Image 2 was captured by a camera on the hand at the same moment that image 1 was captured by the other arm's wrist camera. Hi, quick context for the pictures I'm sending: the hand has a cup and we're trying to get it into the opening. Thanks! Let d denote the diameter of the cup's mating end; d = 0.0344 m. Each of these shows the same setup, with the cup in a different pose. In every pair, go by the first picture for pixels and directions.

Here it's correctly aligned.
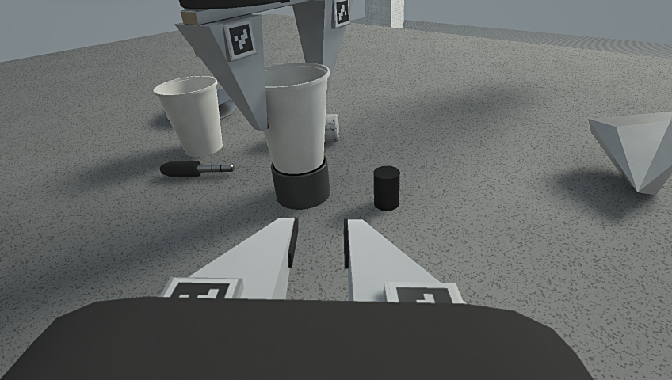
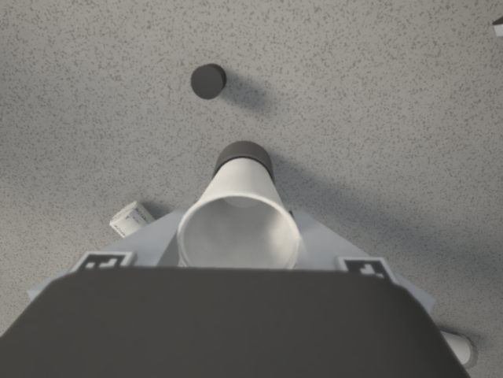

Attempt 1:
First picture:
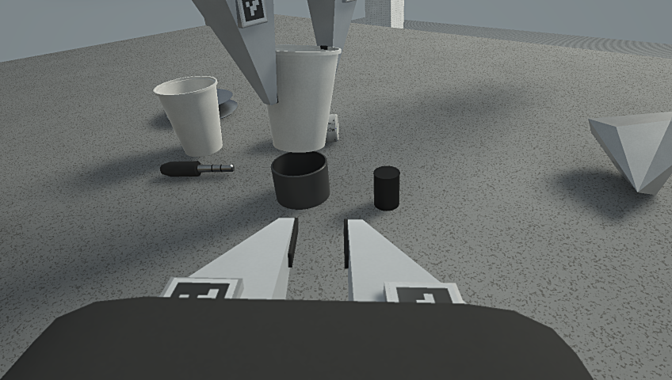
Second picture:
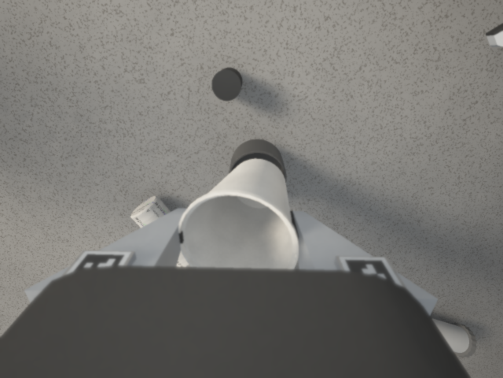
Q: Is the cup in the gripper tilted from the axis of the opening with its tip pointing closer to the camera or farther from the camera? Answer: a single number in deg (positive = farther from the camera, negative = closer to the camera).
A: -7

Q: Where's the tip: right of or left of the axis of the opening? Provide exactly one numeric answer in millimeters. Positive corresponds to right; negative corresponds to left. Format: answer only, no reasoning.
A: +1.9
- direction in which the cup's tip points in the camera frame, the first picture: [-0.03, 0.91, 0.42]

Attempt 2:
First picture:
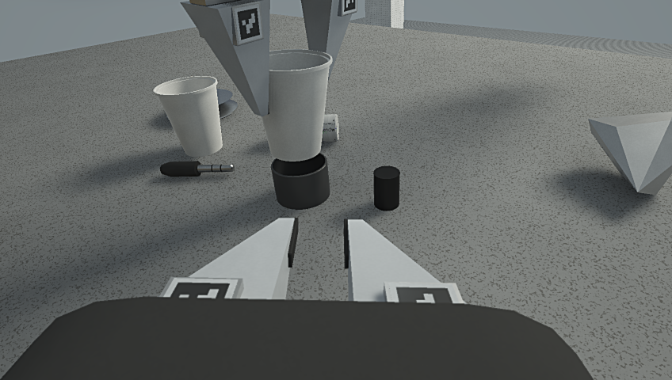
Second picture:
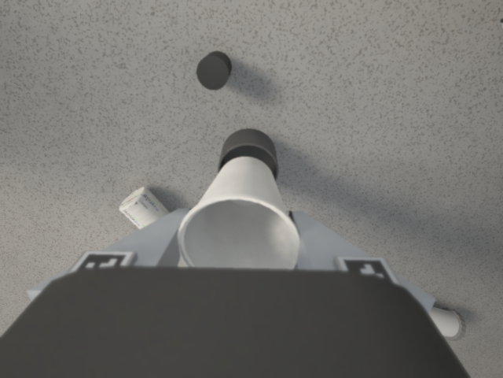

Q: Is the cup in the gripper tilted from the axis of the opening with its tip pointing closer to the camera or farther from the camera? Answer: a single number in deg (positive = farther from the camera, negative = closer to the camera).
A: +1

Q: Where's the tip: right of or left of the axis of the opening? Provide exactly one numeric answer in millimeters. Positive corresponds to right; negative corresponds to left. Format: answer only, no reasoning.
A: -0.9
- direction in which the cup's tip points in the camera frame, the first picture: [0.01, 0.84, 0.54]

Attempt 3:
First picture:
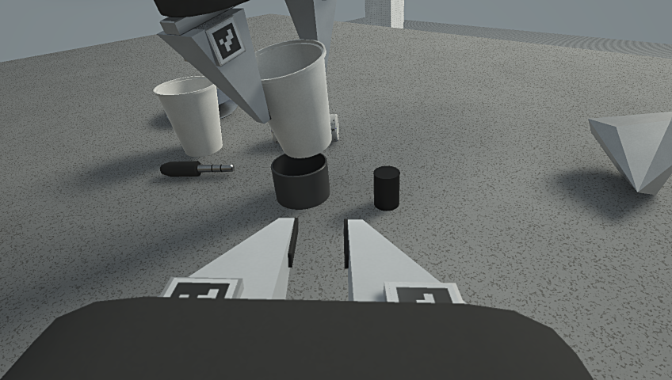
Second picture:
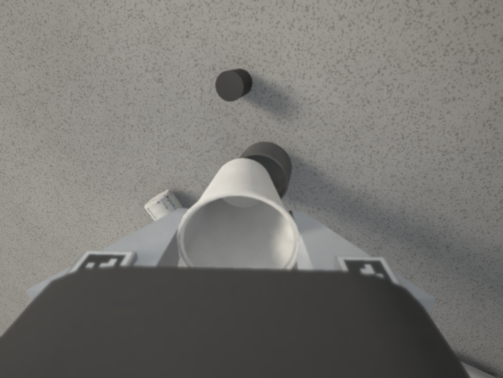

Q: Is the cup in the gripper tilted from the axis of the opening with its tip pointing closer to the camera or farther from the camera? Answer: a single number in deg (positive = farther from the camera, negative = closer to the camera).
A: +8

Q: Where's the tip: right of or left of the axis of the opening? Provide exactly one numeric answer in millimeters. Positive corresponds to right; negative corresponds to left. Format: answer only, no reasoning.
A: +7.4
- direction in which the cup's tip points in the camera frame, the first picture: [0.20, 0.73, 0.66]

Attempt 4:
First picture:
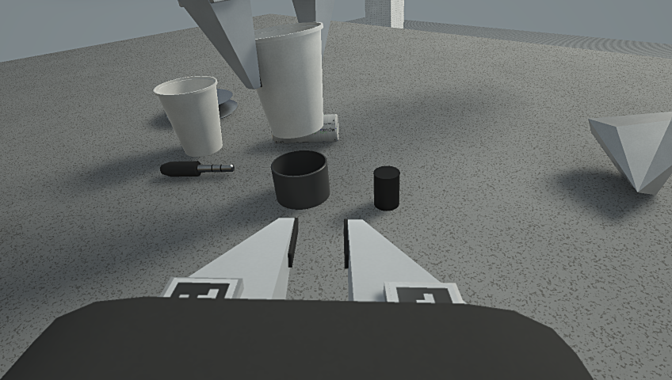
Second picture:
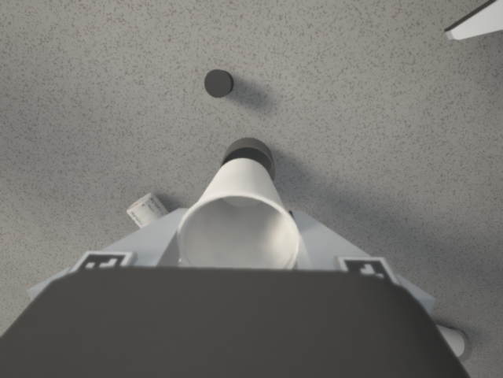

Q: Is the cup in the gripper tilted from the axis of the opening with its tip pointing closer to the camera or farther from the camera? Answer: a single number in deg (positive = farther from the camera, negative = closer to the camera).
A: -3

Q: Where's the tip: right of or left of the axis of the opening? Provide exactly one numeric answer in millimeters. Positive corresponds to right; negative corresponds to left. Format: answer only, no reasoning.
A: +2.3
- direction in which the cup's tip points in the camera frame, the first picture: [0.14, 0.86, 0.50]
